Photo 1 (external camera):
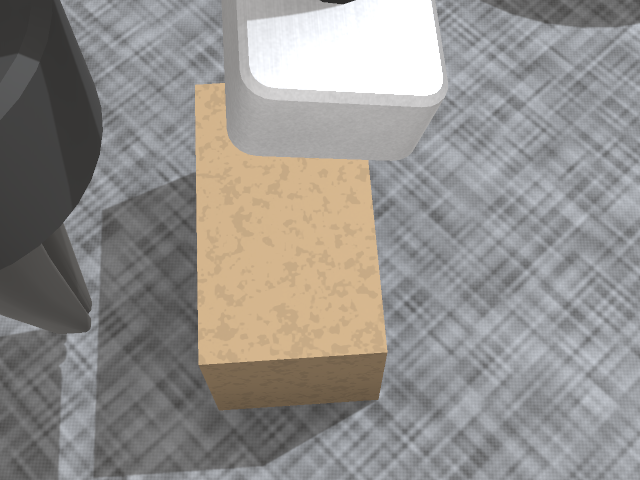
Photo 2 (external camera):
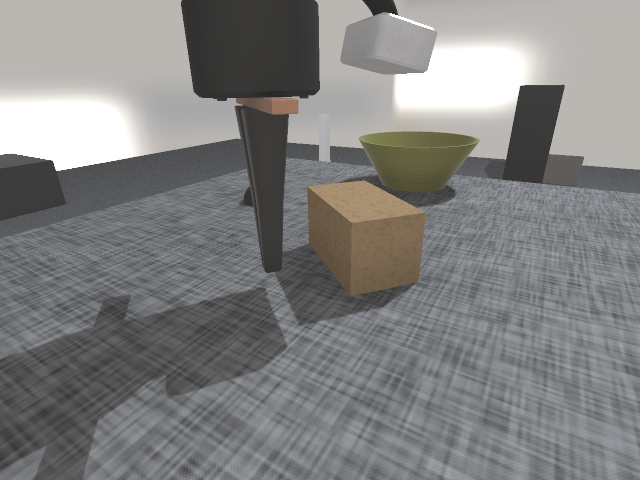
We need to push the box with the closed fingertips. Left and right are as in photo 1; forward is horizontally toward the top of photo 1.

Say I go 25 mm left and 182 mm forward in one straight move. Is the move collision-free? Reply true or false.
true
